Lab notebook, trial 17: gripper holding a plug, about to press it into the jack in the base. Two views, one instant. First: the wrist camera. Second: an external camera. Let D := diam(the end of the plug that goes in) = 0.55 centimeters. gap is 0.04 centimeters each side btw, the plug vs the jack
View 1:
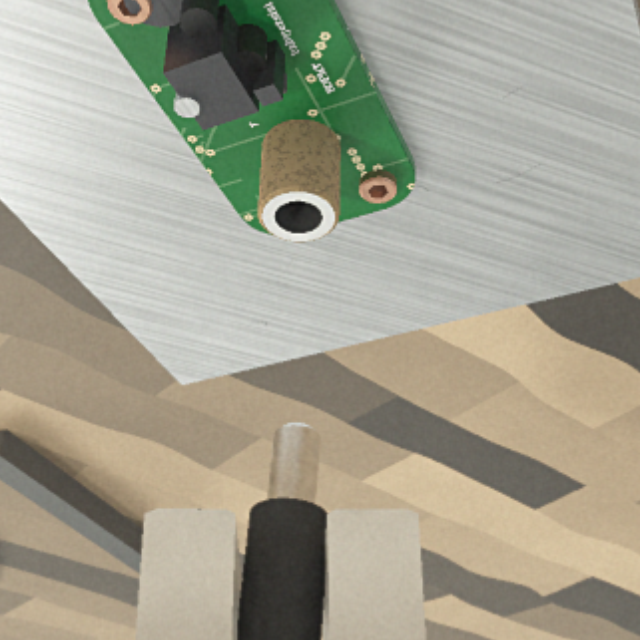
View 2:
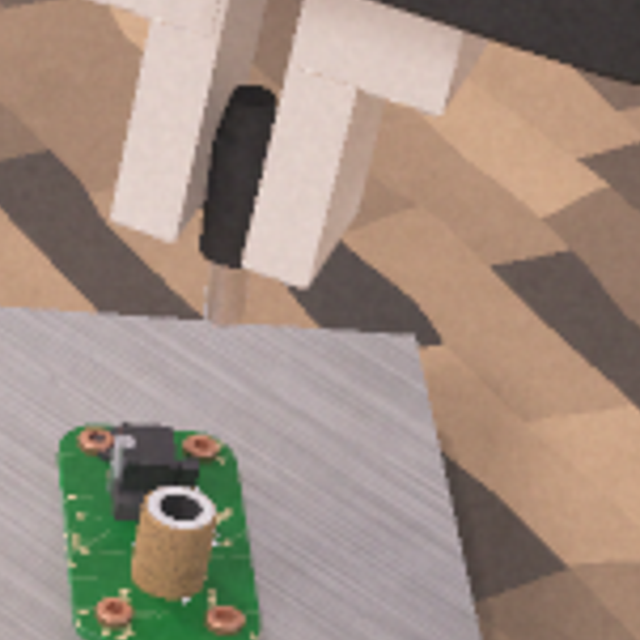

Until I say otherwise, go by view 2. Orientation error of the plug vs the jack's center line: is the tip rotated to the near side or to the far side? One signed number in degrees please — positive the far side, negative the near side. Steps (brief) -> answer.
Tip at (223, 320)
30 mm back along its center line: (250, 122)
If it were straight, that would be at (260, 125)
The difference has a component of 1.5 px to the far side
At about 4.07 px/mm, that's 1.5 / 4.07 = 0.4 mm
Its back end leans asin(0.4 / 30) = 1° that way, so its tip points to the near side
Final answer: -1
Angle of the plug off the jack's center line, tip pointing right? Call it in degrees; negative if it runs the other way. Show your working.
Tip at (223, 320)
30 mm back along its center line: (250, 122)
If it were straight, that would be at (260, 125)
The difference has a component of 11.3 px left
At about 7.82 px/mm, that's 11.3 / 7.82 = 1.4 mm
Its back end leans asin(1.4 / 30) = 3° that way, so its tip points right
Final answer: 3
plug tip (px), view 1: (297, 431)
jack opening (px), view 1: (298, 217)
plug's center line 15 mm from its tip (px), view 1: (286, 549)
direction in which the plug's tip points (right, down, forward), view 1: [0.08, -0.87, 0.49]
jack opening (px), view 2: (180, 507)
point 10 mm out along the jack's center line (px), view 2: (191, 449)
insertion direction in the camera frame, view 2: [-0.09, 0.74, 0.66]
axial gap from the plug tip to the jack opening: 32.0 mm
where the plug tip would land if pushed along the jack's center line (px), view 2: (185, 511)
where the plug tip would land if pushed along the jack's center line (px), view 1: (305, 218)
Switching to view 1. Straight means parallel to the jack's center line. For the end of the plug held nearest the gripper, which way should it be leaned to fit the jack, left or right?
right
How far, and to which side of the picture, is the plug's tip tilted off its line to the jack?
3° to the right
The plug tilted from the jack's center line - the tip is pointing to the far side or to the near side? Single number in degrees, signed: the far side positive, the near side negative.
0
